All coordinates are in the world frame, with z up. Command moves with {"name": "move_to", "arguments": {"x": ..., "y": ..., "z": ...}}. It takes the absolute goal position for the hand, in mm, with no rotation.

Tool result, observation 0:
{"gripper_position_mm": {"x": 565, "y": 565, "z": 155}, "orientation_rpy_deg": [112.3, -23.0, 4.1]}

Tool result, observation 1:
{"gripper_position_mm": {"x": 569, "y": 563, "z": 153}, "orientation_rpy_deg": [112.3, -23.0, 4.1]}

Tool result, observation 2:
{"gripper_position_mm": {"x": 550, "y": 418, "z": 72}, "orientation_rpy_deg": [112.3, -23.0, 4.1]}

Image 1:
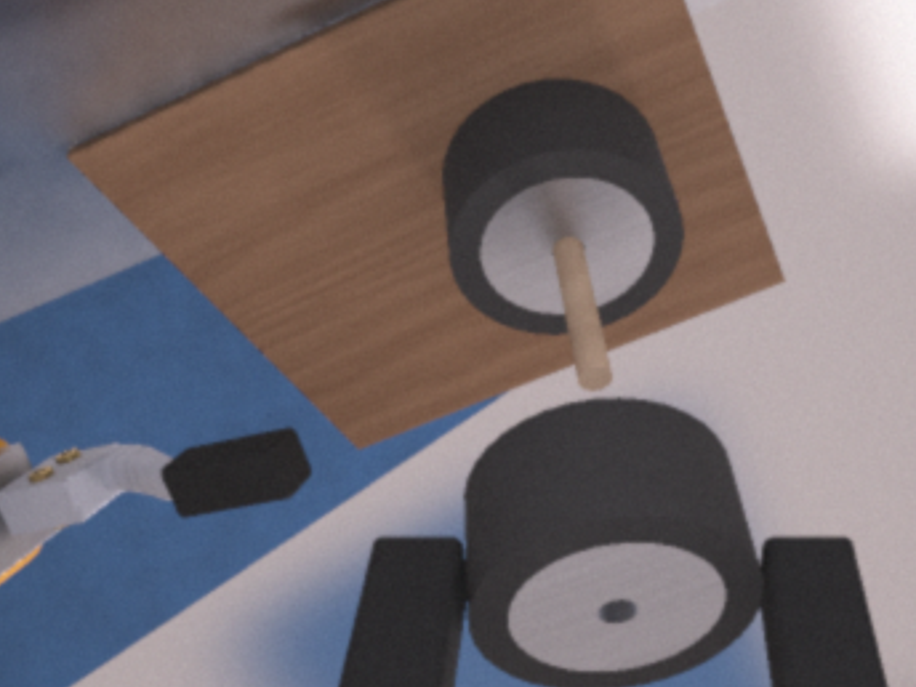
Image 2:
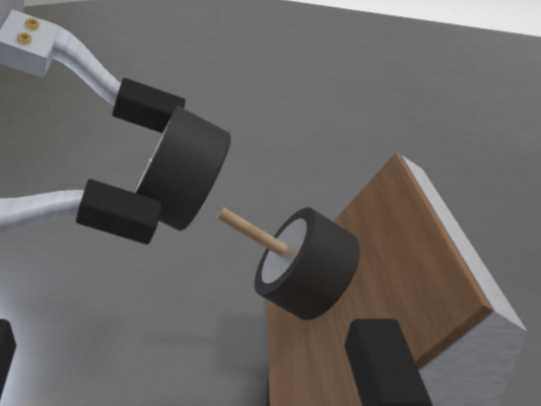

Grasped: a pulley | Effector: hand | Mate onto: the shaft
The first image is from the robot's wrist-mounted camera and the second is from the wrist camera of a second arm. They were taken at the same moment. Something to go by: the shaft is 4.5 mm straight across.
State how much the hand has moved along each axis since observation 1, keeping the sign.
{"x": -19, "y": -145, "z": -81}
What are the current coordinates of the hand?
{"x": 550, "y": 418, "z": 72}
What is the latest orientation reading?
[112.3, -23.0, 4.1]
